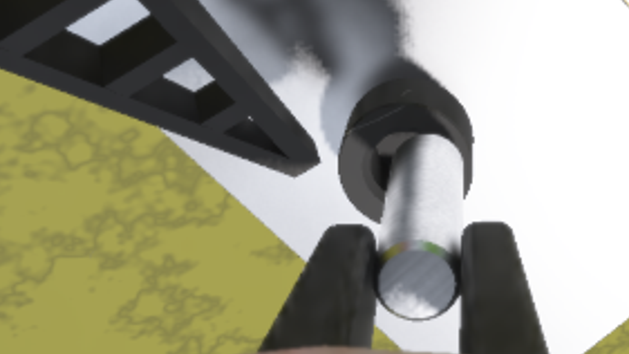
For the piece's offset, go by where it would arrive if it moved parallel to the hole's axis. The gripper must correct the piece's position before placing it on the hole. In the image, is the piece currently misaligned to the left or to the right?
To the right
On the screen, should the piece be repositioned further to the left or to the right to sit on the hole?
It should be repositioned further to the left.
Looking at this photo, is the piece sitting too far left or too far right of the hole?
It's sitting too far right.
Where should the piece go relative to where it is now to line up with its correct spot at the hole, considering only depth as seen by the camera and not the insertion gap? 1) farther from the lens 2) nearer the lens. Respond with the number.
1
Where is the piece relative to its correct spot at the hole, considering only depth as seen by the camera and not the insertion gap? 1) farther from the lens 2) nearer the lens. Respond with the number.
2
